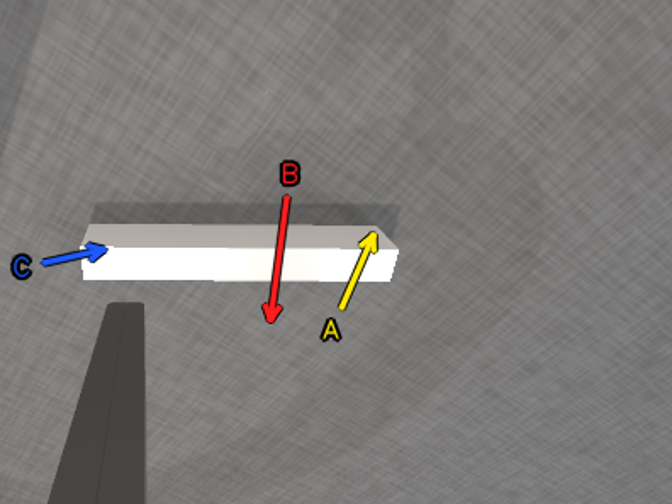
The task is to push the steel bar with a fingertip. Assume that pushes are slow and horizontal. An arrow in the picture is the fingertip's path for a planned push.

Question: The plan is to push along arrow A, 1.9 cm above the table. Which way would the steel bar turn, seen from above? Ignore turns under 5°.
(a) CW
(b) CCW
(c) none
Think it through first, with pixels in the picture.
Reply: The push goes from (341, 307) to (373, 235).
In the picture, it goes mostly up.
The center of mass is at (234, 251).
The push's line passes right of the center of mass.
Pushing up, right of the center of mass, turns it counterclockwise.
Answer: b
